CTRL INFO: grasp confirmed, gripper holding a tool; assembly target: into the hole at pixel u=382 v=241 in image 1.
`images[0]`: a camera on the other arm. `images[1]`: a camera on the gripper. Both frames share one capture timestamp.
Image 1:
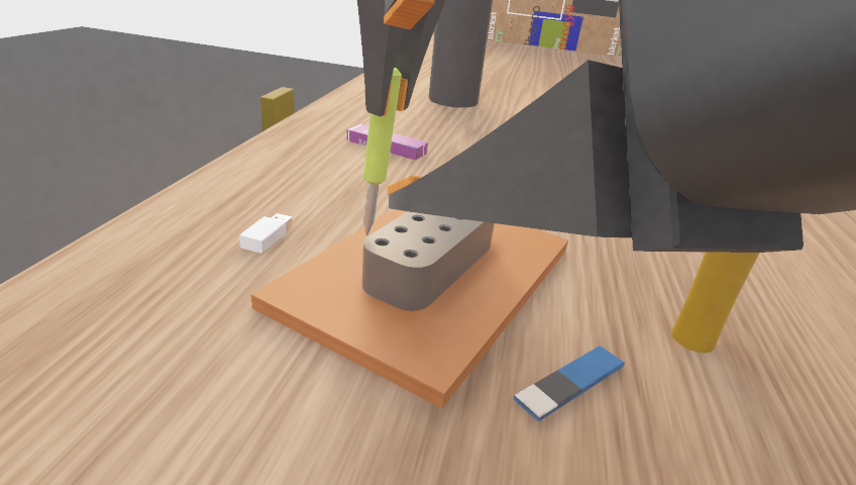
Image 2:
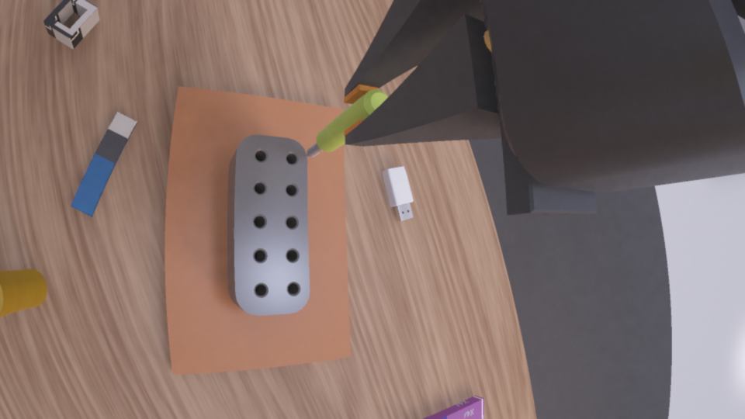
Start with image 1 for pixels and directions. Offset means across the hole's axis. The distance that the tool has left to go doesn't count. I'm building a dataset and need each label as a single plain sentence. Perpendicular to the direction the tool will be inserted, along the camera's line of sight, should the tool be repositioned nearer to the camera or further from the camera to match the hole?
It should be repositioned nearer to the camera.
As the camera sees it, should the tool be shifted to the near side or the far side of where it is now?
the near side
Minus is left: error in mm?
-8.5 mm
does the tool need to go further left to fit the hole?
no
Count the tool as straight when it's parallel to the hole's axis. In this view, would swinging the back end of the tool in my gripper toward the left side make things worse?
No
